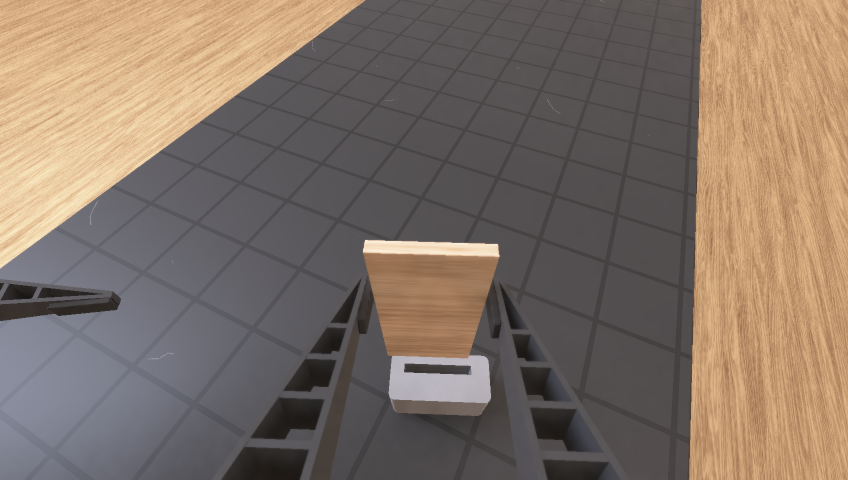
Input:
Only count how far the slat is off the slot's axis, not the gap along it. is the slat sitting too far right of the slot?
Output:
no
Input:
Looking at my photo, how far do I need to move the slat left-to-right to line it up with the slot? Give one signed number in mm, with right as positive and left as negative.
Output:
+5.8 mm
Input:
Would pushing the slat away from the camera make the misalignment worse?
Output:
No
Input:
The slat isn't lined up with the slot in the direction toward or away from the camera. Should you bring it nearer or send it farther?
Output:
Farther
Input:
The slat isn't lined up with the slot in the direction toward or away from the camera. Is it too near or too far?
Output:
Too near
